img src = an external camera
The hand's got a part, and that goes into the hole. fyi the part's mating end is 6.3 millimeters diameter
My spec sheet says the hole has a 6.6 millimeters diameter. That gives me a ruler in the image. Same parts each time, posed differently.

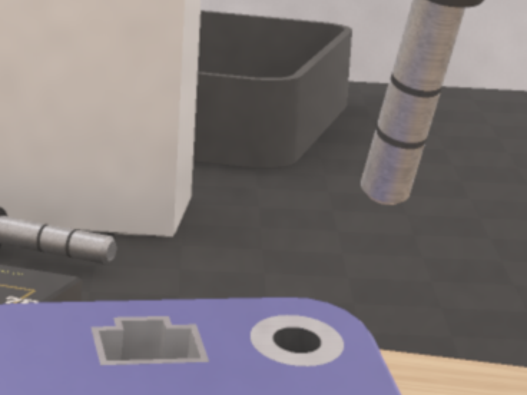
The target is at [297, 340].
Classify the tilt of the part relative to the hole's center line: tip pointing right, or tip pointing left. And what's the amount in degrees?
Left, 6.1°
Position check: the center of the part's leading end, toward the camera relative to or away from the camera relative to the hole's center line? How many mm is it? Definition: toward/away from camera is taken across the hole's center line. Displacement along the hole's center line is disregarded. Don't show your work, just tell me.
Toward, 0.2 mm
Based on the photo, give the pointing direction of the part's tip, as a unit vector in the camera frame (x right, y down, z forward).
[-0.22, 0.82, 0.52]

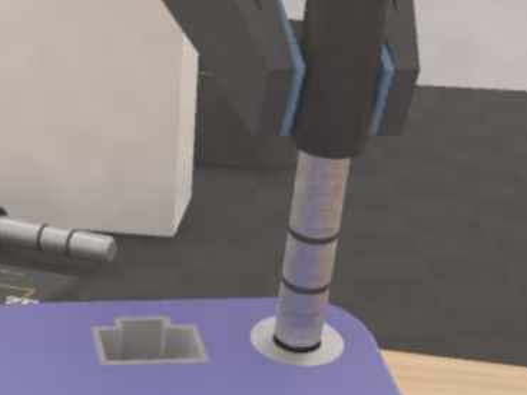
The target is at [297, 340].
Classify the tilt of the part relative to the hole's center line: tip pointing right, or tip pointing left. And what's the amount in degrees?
Left, 0.5°
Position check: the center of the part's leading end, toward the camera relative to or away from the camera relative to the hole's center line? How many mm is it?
0.0 mm
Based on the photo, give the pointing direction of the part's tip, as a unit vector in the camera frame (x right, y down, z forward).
[-0.13, 0.87, 0.48]
